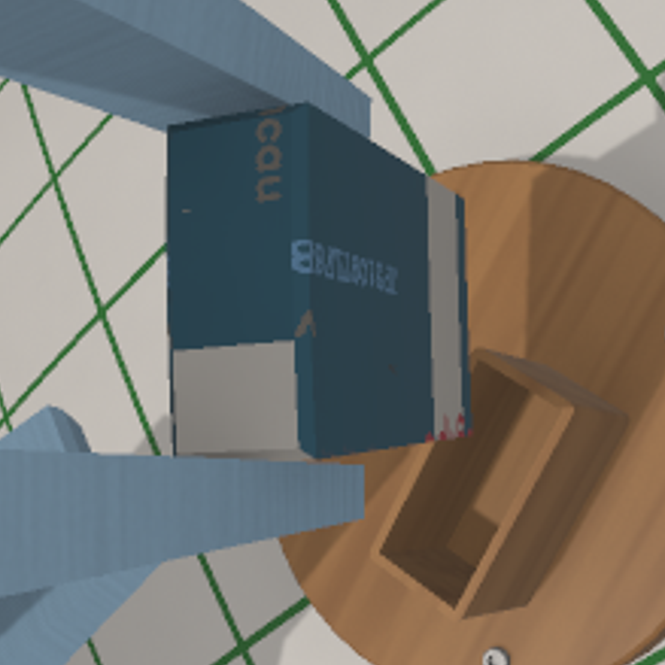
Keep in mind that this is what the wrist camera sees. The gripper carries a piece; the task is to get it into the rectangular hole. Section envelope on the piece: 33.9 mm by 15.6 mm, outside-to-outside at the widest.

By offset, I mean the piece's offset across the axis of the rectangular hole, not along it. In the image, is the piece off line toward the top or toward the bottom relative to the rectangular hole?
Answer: Toward the top

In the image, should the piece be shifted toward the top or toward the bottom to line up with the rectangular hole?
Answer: Toward the bottom

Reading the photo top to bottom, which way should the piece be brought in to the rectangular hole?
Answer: Toward the bottom

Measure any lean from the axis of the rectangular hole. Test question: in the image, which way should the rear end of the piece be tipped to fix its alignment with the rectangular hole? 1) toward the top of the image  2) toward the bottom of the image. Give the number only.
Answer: 1

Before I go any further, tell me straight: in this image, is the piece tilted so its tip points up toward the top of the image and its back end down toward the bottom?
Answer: Yes

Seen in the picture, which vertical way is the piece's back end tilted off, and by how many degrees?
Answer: Down, 3°

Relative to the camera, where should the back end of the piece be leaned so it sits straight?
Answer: Away from the camera

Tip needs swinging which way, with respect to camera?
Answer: Toward the camera.

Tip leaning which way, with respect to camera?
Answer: Away from the camera.

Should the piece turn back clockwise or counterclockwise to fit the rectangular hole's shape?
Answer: clockwise

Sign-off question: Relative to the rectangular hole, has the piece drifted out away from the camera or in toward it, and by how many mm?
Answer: Out away from the camera, 6.9 mm
